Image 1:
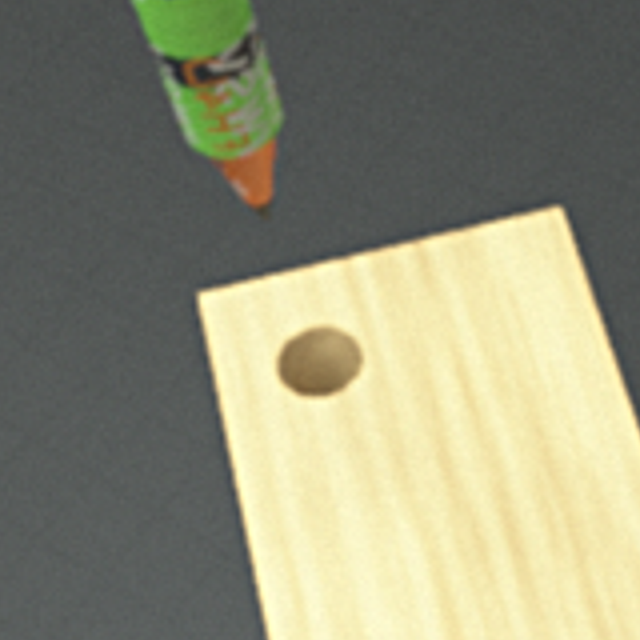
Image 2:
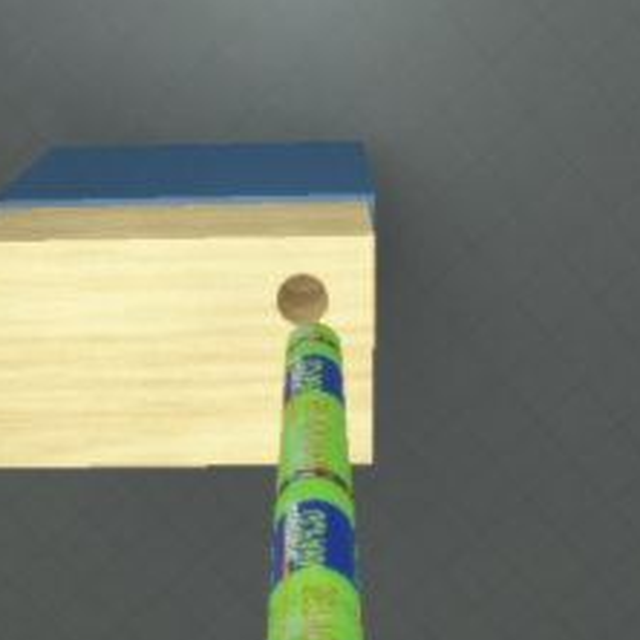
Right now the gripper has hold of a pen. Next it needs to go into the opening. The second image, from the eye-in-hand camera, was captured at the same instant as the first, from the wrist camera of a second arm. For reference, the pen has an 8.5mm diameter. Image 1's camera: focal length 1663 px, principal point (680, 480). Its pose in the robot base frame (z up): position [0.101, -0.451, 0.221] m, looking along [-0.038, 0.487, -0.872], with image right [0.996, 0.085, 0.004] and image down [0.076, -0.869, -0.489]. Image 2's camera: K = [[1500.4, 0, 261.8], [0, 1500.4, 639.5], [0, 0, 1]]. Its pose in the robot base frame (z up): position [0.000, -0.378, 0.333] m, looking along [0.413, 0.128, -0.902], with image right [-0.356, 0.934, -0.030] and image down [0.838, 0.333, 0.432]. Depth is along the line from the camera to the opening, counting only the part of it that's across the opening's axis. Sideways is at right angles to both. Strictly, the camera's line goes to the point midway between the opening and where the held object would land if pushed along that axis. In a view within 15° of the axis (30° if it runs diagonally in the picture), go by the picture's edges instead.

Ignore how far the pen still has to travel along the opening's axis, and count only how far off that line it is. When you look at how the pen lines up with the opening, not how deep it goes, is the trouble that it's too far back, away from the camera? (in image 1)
Yes
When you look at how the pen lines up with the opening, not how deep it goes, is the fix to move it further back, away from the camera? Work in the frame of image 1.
No
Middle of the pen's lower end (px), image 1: (265, 217)
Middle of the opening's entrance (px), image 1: (320, 360)
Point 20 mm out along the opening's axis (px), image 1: (281, 244)
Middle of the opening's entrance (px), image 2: (302, 300)
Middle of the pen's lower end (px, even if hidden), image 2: (313, 327)
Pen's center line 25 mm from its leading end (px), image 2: (313, 369)
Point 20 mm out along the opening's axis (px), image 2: (301, 328)
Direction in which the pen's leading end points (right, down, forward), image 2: [0.03, -0.43, 0.90]
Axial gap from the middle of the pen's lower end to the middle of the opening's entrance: 22.0 mm
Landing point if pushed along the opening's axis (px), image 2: (313, 296)
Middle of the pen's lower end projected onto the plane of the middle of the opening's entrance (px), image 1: (309, 347)
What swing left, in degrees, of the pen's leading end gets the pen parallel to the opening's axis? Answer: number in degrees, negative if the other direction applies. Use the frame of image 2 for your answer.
0.0
